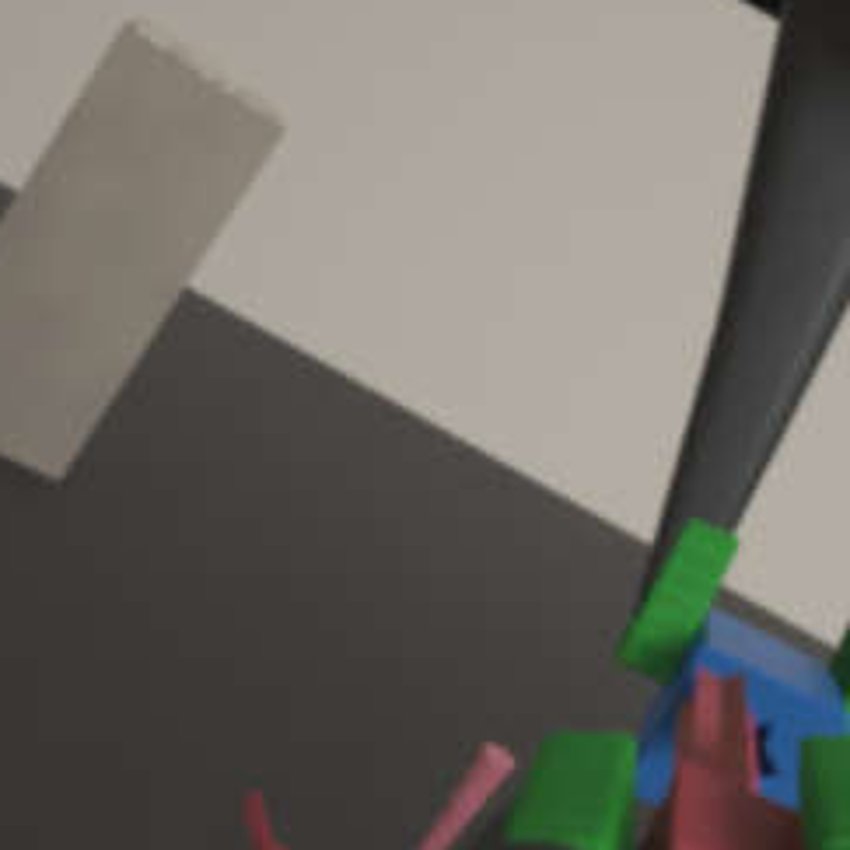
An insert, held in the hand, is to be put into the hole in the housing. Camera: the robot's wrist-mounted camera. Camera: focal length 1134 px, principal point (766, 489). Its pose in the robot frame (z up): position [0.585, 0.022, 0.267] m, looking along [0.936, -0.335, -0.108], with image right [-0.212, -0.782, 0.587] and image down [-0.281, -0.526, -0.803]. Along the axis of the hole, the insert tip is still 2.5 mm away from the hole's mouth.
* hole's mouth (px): (739, 754)
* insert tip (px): (717, 699)
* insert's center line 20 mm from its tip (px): (716, 771)
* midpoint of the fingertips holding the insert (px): (715, 843)
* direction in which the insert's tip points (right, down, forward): [-0.04, -0.14, 0.99]
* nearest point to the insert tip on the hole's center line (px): (739, 762)
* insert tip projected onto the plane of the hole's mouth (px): (717, 693)
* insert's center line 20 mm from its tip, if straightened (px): (717, 758)

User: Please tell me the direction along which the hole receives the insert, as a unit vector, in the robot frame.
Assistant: [0.96, -0.26, -0.07]

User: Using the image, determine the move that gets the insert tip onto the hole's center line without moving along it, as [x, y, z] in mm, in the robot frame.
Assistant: [-1.8, -5.6, -4.2]

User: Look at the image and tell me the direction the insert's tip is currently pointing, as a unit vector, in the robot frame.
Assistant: [0.97, -0.23, -0.02]

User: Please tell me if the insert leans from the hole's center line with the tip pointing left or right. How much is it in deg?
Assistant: right, 0.5°

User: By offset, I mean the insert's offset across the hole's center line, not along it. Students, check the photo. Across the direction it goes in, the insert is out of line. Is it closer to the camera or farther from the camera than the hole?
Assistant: Closer

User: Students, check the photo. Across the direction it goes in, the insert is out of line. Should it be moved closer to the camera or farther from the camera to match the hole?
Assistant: Farther

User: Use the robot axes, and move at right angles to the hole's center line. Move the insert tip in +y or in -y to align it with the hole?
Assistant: -y

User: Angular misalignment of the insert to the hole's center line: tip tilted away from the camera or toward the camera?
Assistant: toward

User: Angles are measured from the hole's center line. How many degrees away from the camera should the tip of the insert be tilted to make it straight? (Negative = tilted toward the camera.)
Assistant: 3.4°
